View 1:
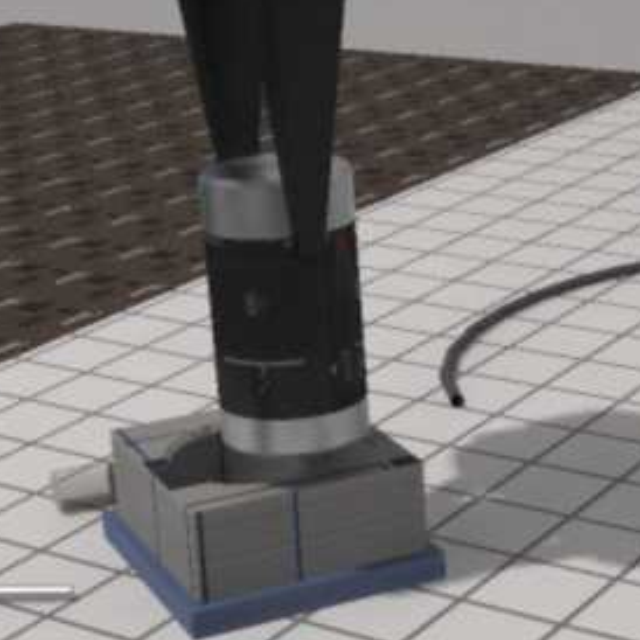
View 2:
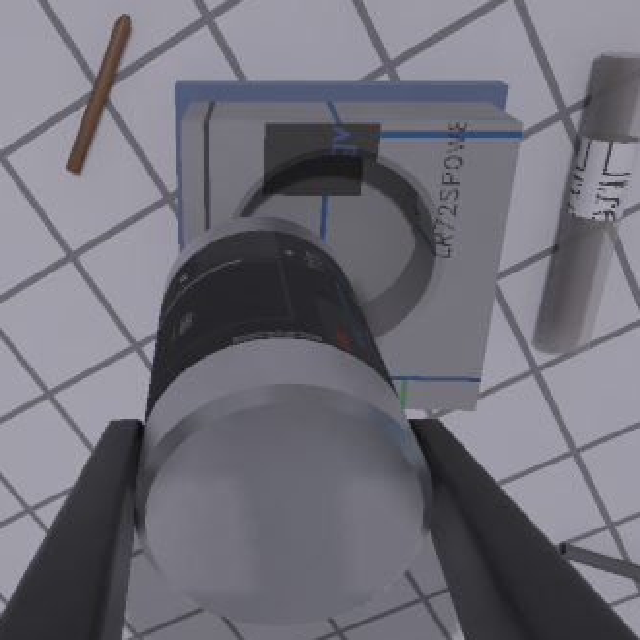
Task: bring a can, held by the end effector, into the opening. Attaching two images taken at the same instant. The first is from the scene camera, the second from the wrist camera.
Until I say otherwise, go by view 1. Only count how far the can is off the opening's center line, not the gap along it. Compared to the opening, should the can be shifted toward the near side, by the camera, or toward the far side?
Toward the far side, 14.9 mm.
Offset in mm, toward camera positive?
14.9 mm
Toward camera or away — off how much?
14.9 mm toward the camera.
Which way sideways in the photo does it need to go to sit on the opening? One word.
left
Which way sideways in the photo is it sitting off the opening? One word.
right
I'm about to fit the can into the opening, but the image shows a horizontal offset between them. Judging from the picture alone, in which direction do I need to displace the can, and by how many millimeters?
Left, 14.6 mm.
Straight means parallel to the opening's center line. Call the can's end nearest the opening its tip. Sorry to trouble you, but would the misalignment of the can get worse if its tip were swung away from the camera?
No
